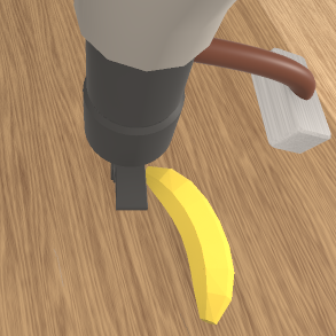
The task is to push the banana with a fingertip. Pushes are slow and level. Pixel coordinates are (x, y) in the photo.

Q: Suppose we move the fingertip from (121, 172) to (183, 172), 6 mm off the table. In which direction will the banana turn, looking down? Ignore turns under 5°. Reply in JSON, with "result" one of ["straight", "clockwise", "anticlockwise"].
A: {"result": "clockwise"}
